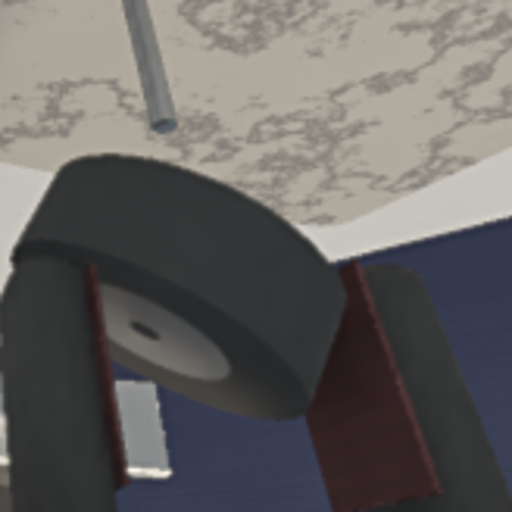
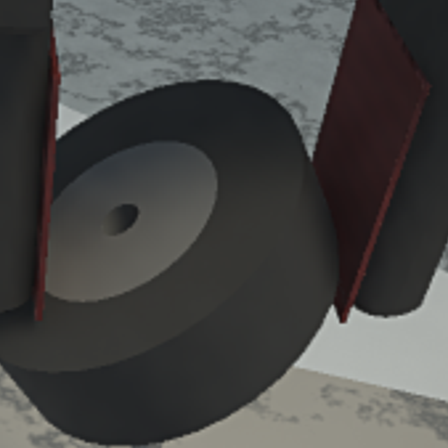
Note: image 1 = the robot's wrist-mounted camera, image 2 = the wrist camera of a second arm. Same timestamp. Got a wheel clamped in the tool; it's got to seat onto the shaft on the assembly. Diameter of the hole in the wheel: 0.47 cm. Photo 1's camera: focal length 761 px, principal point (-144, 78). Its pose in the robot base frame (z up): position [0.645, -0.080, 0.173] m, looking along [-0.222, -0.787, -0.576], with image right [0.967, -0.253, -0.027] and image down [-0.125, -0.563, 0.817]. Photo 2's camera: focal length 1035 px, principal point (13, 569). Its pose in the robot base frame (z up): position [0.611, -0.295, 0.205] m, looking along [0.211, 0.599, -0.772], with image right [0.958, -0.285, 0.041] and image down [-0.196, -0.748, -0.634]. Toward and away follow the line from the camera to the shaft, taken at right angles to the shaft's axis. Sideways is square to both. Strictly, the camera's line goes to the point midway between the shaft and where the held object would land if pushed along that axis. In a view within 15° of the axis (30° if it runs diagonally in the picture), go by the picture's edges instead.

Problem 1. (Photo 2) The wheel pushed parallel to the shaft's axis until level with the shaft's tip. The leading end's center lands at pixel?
(150, 420)
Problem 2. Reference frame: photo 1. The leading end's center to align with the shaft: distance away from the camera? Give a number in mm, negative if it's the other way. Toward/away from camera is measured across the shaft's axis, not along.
-0.7
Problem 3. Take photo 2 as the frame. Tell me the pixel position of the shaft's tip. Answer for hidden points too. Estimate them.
(152, 415)
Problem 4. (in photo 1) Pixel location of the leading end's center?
(186, 239)
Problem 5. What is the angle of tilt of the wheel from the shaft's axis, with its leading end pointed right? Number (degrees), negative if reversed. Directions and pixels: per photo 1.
32
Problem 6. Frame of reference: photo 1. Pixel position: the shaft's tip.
(165, 128)
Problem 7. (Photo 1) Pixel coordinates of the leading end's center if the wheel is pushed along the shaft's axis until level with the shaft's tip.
(160, 131)
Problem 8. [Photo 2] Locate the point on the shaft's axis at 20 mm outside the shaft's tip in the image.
(175, 297)
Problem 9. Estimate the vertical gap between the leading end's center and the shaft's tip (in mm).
19.1 mm
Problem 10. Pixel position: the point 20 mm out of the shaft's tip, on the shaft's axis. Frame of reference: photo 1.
(193, 243)
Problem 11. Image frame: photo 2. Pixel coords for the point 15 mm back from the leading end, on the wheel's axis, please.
(122, 224)
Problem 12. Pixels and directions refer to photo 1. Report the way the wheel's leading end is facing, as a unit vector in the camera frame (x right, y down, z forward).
[0.55, -0.74, 0.39]
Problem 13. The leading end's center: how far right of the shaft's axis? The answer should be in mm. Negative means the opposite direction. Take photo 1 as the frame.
-0.8
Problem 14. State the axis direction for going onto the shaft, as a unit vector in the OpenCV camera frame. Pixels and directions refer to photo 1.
[0.03, -0.82, 0.58]
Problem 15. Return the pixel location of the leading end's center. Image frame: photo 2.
(171, 307)
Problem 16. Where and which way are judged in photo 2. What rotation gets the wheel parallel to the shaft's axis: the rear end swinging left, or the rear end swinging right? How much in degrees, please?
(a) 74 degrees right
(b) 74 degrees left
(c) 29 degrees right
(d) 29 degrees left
c
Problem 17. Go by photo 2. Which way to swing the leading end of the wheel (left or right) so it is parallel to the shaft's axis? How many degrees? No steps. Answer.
Left, 29 degrees
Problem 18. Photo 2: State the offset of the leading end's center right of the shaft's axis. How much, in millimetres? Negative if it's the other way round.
-0.2
